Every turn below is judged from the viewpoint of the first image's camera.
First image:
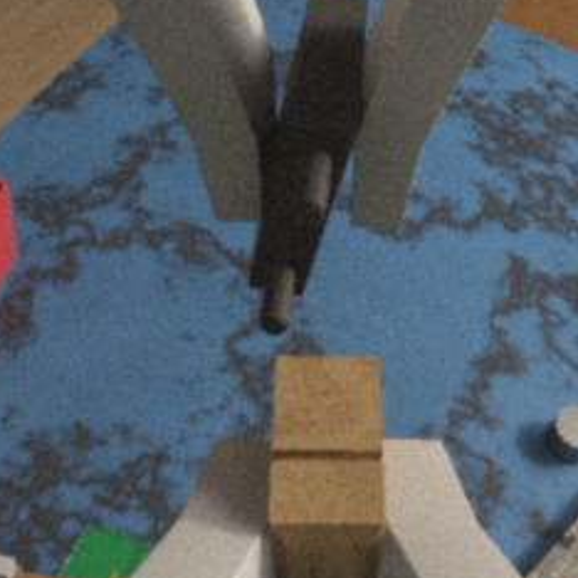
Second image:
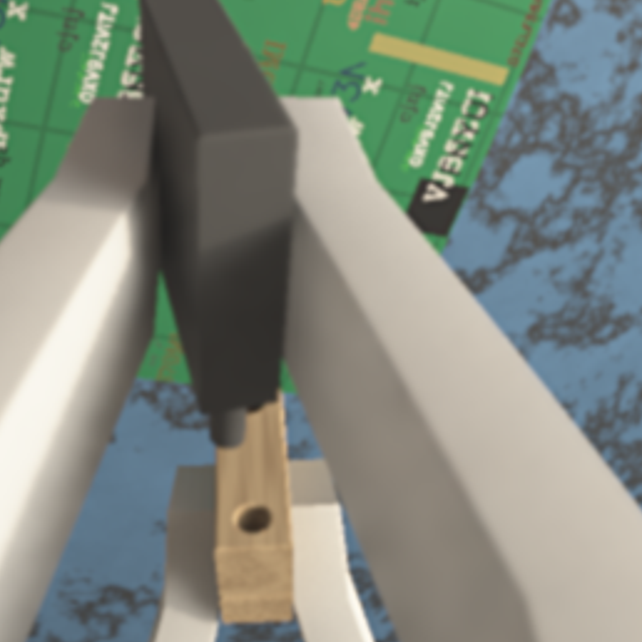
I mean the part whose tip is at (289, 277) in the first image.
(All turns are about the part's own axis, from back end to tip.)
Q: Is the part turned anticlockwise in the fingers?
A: no
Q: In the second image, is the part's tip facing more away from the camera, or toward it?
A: away
